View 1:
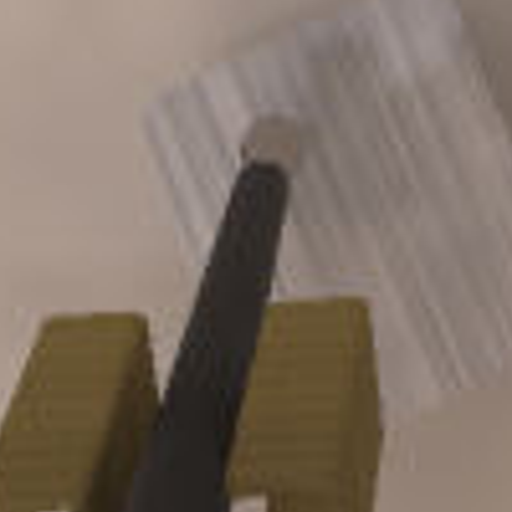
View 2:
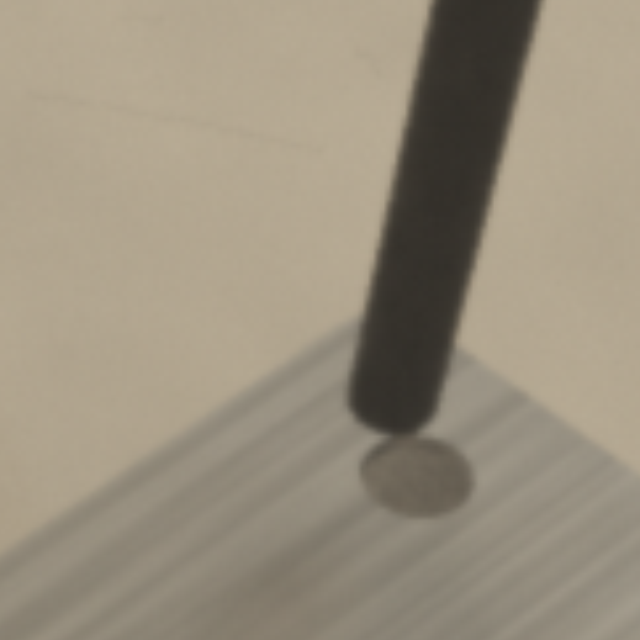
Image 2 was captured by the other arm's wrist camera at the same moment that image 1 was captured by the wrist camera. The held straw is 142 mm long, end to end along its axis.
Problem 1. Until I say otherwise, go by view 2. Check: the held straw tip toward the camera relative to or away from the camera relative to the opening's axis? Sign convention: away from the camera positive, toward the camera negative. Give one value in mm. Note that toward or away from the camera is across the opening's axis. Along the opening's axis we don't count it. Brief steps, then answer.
View 2: tip at (392, 398), opening at (417, 476)
View 1: tip at (261, 188), opening at (274, 148)
Let g be the gap along the axis, d the offset away from view 2's camera, and s the offset to the right in view 2
s ≈ -2.9 mm
In view 2 it looks 5.8 mm out along the axis: 0.68 g + 0.73 d + 0.01 s = 5.8
In view 1 it looks 3.1 mm across the axis (down is positive): -0.92 d - 0.4 s = 3.1
Solving: g = 10.8 mm, d = -2.1 mm
Final answer: -2.1
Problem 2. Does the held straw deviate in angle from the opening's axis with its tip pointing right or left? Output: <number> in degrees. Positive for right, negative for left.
-3
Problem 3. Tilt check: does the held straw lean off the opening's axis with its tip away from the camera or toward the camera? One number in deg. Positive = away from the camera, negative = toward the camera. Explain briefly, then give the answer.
If it were straight, the held straw would be seen about 44° from end-on
It's seen about 36° from end-on
Its rear end leans 44 - 36 = 8° toward the camera, so its tip points away from the camera
Final answer: 8
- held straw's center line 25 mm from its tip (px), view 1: (250, 230)
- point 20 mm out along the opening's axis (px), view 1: (244, 172)
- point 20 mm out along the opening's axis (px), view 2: (445, 301)
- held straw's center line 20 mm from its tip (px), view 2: (429, 243)
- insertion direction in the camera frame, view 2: [0.03, 0.68, 0.74]
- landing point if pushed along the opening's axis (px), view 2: (378, 489)
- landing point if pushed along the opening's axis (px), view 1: (276, 175)
